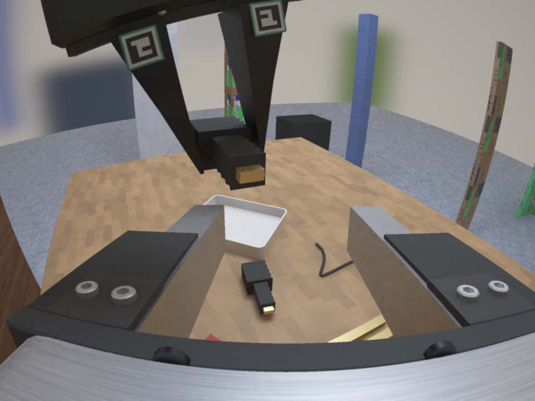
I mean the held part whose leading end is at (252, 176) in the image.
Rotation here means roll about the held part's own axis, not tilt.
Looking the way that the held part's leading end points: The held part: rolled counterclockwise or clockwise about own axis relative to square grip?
counterclockwise
